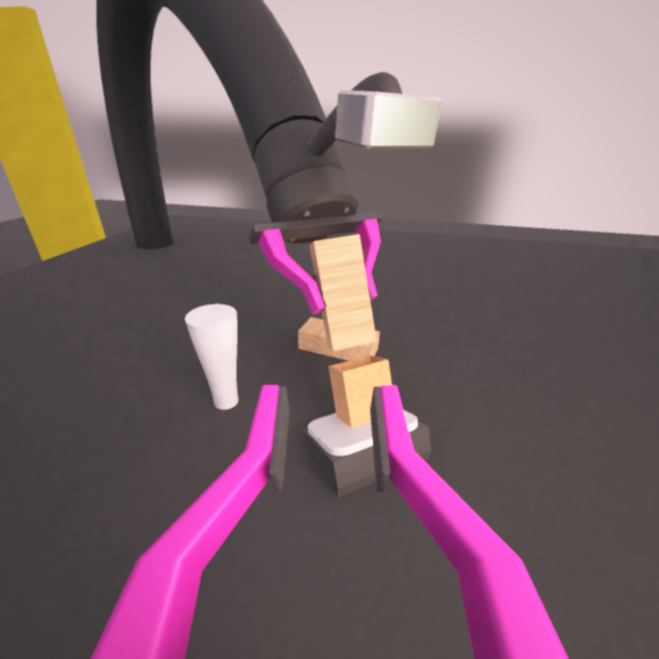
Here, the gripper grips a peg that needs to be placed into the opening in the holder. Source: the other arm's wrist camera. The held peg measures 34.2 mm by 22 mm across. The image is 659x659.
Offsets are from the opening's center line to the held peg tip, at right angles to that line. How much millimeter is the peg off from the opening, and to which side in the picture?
3 mm to the left
